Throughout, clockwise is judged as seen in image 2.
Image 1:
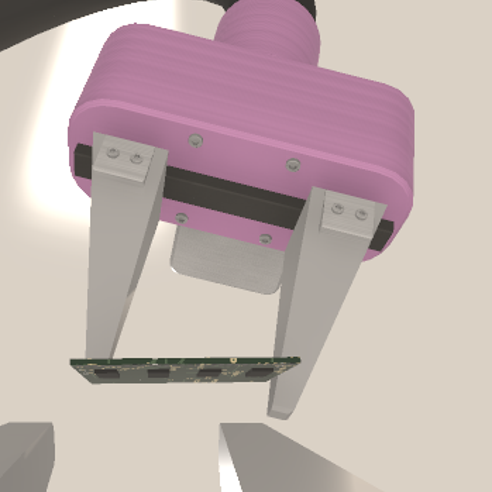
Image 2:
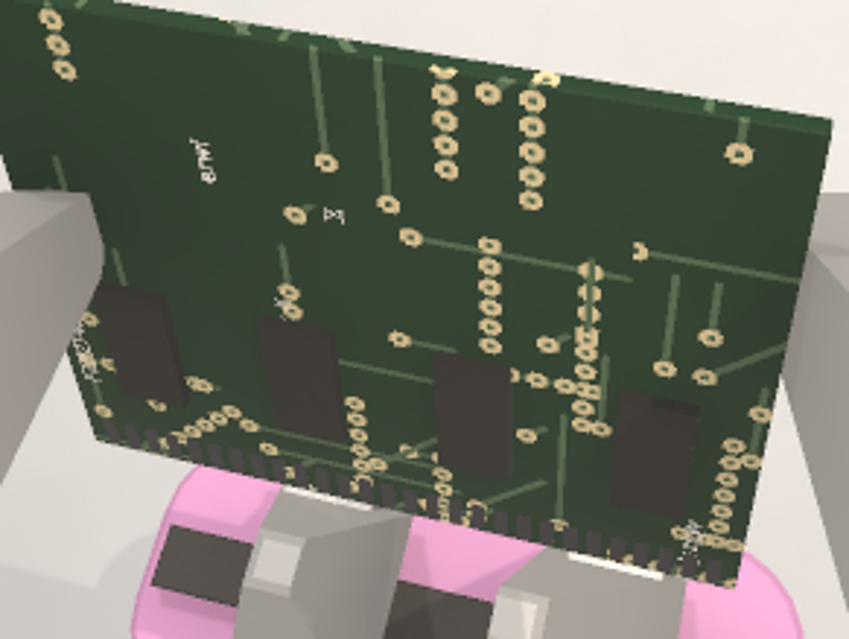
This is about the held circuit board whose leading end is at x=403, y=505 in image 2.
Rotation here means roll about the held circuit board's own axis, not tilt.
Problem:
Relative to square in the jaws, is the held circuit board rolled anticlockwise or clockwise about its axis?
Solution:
Clockwise
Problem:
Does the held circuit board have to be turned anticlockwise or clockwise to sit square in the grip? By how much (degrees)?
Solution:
Anticlockwise, 14.4°
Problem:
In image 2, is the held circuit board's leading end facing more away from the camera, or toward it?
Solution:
Away
